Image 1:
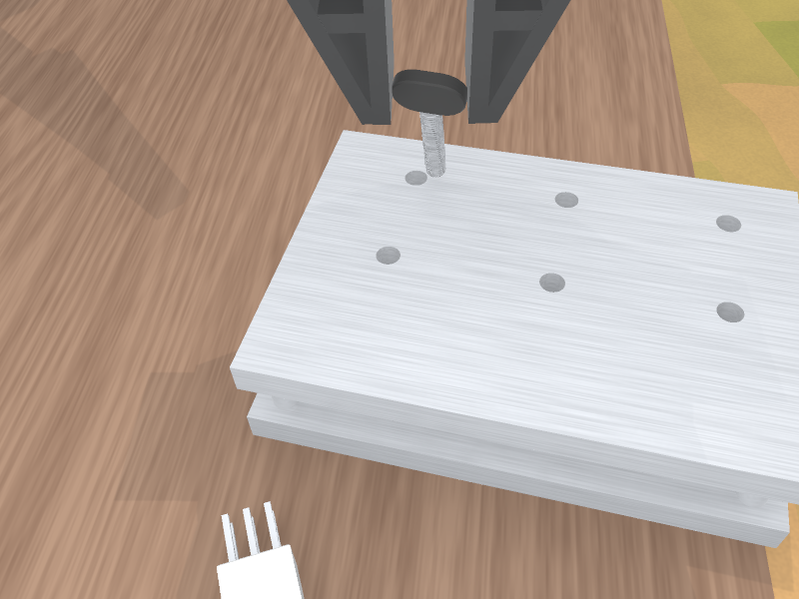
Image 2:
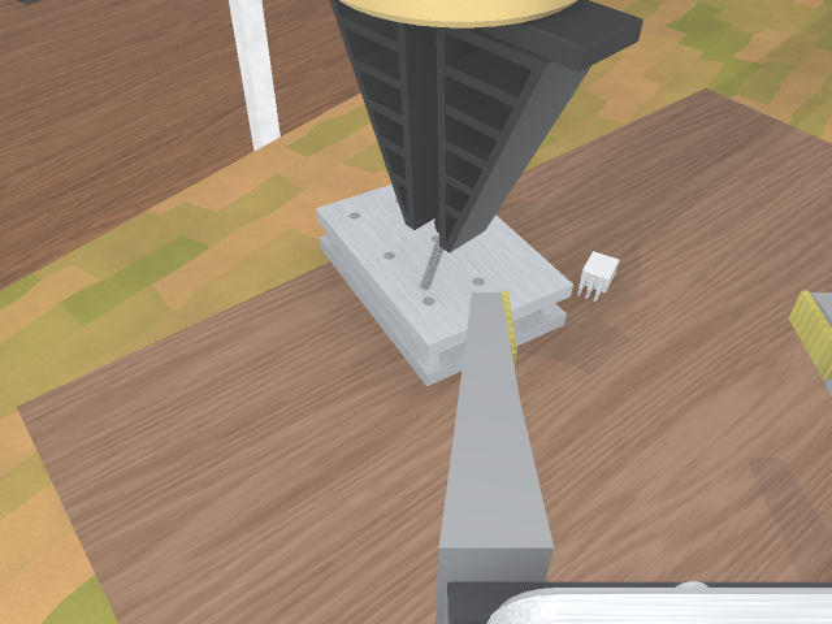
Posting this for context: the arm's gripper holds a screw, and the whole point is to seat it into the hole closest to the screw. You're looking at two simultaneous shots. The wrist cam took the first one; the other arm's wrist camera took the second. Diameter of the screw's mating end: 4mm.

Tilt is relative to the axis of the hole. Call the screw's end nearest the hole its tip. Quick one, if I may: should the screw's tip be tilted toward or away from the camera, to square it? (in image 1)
Toward
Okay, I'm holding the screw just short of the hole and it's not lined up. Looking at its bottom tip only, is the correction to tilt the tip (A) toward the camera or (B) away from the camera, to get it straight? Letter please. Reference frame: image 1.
A
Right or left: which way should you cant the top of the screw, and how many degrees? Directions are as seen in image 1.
Right, 3 degrees
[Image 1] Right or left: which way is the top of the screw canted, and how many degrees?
Left, 3 degrees
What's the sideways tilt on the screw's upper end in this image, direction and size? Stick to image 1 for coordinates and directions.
Left, 3°
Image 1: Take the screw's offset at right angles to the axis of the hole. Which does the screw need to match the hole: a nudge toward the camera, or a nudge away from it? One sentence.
It needs a nudge away from the camera.
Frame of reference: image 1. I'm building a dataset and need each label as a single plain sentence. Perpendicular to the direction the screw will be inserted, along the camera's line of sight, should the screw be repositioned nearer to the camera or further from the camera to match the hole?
It should be repositioned further from the camera.
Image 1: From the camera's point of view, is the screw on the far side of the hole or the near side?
The near side
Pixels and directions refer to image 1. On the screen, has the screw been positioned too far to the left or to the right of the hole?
It has been positioned too far to the right.
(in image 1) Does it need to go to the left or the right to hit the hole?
left
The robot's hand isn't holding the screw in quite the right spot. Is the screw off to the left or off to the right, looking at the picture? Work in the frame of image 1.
It's off to the right.
